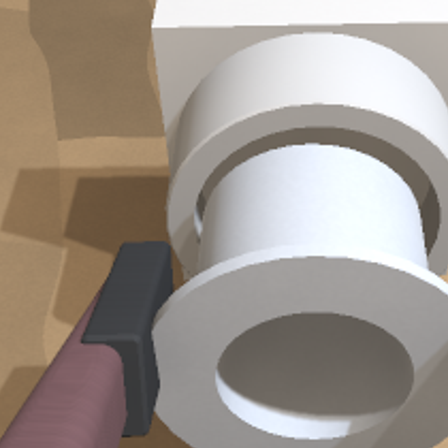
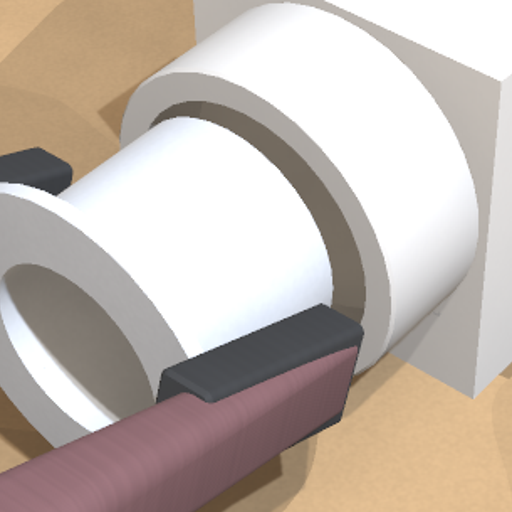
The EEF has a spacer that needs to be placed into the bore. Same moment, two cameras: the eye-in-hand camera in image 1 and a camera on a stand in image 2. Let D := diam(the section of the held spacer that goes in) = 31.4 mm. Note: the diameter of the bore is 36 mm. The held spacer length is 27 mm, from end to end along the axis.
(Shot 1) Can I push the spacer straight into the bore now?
Yes. It's lined up and straight, so guide it straight in.
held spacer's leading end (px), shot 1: (311, 230)
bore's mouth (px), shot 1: (317, 225)
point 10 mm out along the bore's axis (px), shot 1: (318, 273)
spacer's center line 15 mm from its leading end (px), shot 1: (313, 307)
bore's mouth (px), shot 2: (250, 232)
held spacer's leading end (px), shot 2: (232, 232)
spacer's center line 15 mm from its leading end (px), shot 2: (148, 298)
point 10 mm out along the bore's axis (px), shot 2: (195, 276)
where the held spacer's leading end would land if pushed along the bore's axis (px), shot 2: (244, 223)
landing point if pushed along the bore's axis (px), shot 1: (311, 219)
